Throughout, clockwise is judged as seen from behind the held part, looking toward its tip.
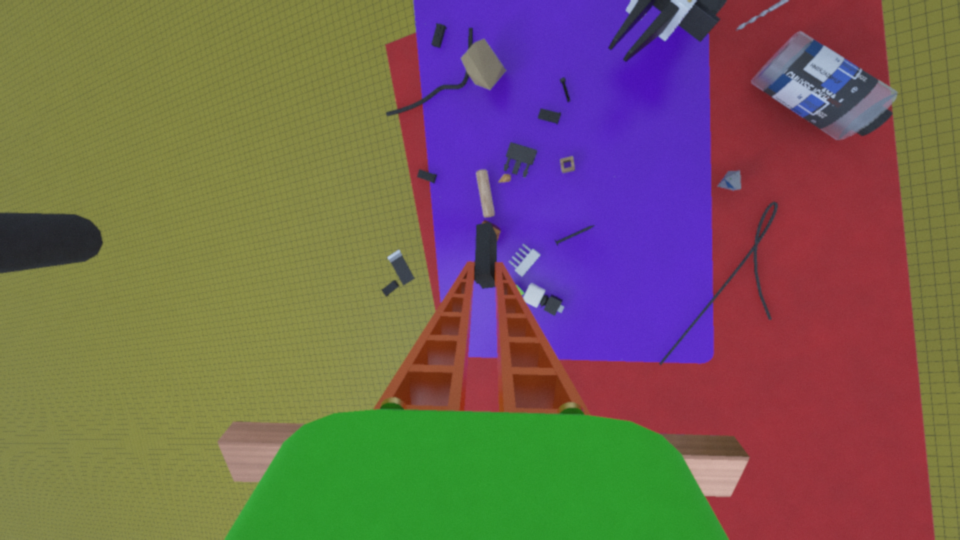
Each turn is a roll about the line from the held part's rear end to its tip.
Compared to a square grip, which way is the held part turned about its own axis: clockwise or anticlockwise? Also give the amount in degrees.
17.6° anticlockwise

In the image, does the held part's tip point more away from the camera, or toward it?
away
